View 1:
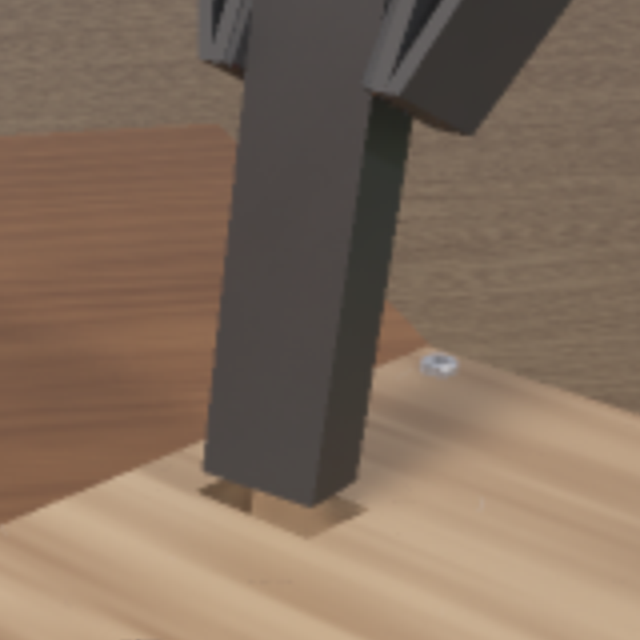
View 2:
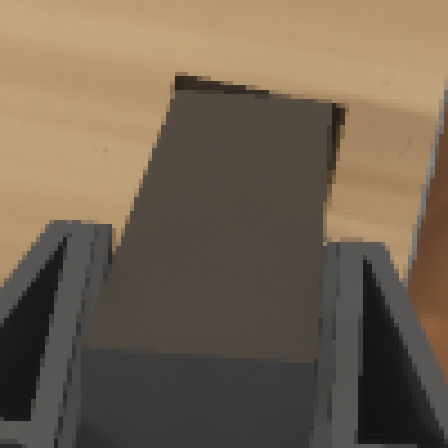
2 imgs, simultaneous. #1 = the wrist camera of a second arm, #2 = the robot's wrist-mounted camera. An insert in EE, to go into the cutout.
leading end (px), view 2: [251, 143]
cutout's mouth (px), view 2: [252, 146]
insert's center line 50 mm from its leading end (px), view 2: [206, 370]
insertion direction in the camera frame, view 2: [-0.02, -0.42, 0.91]
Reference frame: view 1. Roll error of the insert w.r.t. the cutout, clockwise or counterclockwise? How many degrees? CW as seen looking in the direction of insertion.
counterclockwise, 7 deg
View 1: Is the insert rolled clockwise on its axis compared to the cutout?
no
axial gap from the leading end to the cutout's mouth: 3 mm
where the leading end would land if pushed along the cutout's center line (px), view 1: [274, 503]
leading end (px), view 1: [278, 476]
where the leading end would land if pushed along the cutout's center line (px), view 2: [253, 133]
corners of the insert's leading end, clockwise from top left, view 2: [175, 89], [331, 101], [325, 196], [172, 185]
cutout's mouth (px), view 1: [281, 500]
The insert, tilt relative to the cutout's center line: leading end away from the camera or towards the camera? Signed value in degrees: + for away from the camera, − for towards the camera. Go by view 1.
0
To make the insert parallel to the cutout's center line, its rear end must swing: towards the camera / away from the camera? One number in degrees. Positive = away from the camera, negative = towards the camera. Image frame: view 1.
0
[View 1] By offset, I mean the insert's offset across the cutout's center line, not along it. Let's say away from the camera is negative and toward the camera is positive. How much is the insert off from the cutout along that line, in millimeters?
+1 mm
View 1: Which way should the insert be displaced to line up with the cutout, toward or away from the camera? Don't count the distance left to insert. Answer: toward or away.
away
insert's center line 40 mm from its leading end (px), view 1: [329, 94]
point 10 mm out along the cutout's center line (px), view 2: [245, 179]
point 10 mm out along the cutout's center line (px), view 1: [293, 414]
